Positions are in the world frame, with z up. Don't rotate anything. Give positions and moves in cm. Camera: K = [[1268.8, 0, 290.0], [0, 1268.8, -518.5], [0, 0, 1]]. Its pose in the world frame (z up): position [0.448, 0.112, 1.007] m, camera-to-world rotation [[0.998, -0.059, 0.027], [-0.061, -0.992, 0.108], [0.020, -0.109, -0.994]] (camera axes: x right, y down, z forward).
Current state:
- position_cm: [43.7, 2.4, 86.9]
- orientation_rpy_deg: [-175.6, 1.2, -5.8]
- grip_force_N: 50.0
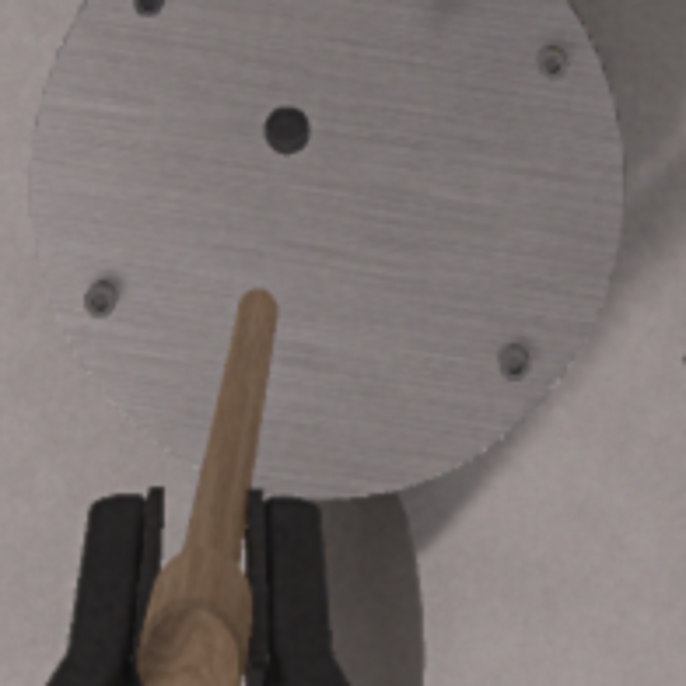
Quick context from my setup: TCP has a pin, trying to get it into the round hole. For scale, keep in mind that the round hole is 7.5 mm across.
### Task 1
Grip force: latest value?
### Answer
50.0 N
